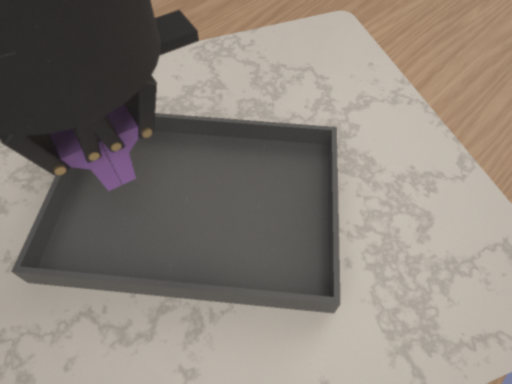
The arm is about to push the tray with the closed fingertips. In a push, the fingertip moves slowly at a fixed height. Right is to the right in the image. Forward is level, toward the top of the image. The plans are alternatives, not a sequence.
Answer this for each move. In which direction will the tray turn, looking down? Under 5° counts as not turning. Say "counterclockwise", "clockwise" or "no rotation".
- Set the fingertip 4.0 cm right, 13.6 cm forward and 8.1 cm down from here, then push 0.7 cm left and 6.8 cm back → no rotation
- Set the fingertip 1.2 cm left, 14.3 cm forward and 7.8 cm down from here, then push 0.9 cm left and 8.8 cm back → counterclockwise
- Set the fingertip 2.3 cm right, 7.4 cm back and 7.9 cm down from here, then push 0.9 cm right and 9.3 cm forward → no rotation
